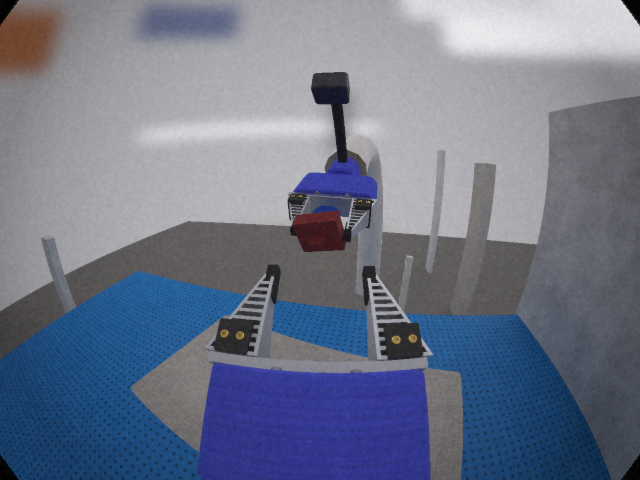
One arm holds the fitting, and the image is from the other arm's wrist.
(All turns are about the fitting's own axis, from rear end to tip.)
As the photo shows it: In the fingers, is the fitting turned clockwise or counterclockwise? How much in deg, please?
counterclockwise, 14 degrees
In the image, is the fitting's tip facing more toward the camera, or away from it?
toward
